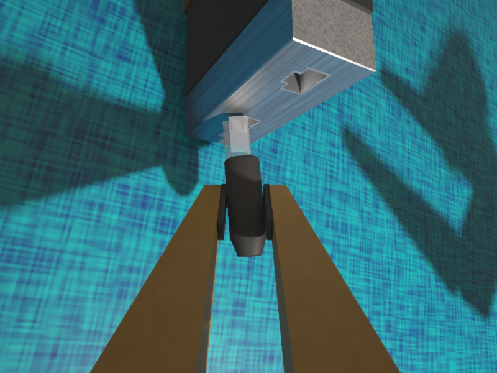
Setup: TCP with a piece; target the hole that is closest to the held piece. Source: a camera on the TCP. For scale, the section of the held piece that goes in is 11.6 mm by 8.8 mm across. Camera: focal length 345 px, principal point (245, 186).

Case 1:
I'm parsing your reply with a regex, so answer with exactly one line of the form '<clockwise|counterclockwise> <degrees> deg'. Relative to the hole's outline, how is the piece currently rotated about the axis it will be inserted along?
counterclockwise 30 deg
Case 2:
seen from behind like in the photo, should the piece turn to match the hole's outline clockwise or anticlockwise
clockwise
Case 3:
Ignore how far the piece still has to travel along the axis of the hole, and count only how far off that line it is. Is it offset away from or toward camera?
Toward
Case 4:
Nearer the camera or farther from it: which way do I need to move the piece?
Farther from it.
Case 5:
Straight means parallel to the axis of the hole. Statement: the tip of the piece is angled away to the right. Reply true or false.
false
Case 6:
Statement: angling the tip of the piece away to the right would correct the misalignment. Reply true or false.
true
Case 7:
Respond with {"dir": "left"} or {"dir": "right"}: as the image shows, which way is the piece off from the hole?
{"dir": "left"}
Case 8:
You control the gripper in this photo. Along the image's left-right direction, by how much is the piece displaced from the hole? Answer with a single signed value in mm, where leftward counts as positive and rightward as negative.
+2 mm
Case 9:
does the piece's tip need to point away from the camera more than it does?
no
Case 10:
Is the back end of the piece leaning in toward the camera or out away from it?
toward
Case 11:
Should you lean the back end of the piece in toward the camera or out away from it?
away
